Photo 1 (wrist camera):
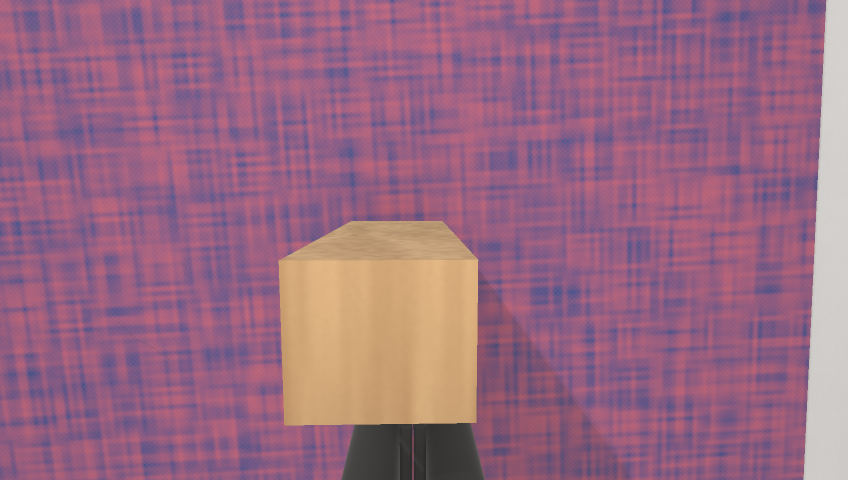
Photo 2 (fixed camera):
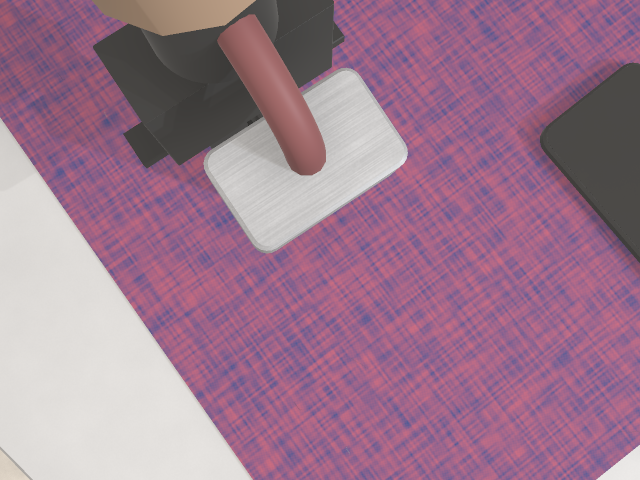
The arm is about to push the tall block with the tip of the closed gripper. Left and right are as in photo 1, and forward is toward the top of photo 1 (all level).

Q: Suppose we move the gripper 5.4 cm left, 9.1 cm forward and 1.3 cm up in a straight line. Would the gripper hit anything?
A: Yes
